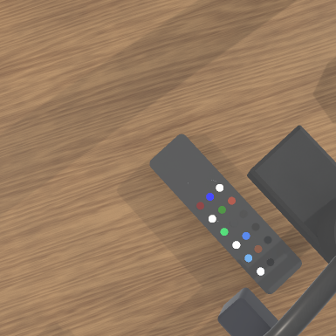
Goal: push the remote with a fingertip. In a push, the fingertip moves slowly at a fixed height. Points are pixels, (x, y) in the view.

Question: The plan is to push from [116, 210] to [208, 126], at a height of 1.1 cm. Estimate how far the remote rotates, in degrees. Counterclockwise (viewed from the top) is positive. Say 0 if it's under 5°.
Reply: -38
